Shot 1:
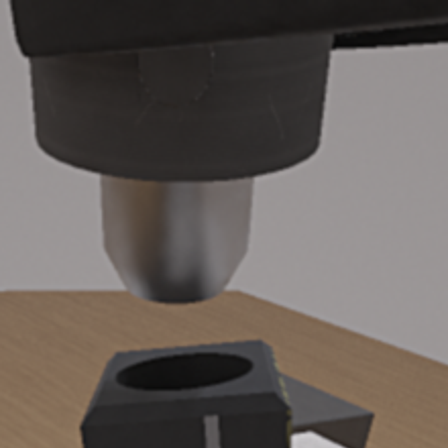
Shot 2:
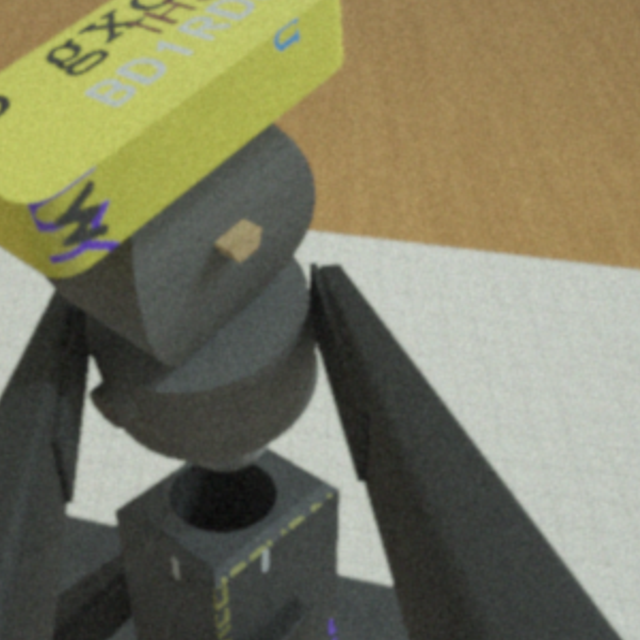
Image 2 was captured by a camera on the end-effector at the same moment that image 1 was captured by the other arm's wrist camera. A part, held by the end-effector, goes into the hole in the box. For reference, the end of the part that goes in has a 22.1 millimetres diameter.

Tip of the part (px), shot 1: (175, 281)
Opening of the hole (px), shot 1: (183, 370)
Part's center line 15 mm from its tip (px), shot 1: (177, 178)
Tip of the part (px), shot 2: (228, 437)
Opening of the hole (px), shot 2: (222, 493)
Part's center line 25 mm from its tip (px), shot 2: (207, 358)
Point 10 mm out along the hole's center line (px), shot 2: (220, 457)
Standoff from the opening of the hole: 13 mm
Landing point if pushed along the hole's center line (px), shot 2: (231, 485)
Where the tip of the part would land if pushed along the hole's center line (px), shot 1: (182, 366)

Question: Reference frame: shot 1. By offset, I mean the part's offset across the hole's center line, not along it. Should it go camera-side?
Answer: Yes.

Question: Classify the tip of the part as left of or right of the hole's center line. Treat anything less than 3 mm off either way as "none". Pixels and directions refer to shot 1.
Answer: none

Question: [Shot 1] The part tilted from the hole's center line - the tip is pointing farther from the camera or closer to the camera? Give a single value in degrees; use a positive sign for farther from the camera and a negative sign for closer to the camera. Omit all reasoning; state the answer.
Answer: 15

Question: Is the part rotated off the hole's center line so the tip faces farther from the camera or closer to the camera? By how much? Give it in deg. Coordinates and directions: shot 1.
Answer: 15 degrees farther

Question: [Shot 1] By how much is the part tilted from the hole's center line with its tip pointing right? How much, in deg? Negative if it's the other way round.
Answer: -6
